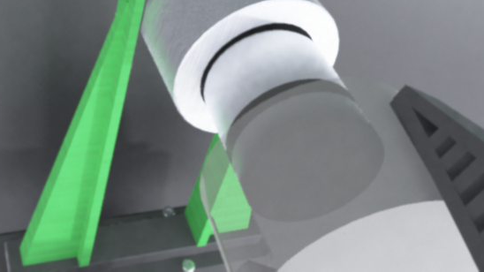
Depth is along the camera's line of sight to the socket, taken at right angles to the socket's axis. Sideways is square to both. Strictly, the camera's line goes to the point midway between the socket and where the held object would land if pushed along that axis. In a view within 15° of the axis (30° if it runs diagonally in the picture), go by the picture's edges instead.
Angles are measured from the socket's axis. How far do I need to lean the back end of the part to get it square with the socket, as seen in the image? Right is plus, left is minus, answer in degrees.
3.0°

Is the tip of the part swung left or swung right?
It's swung right.

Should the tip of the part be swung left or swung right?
It should be swung left.

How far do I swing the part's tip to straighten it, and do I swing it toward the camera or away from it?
4.9°, toward the camera

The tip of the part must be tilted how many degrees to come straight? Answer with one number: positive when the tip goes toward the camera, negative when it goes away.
+4.9°
